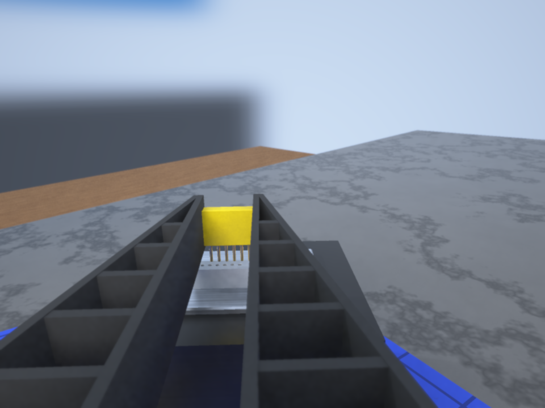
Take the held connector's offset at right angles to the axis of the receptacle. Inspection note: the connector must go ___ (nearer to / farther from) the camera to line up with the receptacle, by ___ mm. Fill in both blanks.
Farther from, 2.5 mm
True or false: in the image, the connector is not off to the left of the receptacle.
True
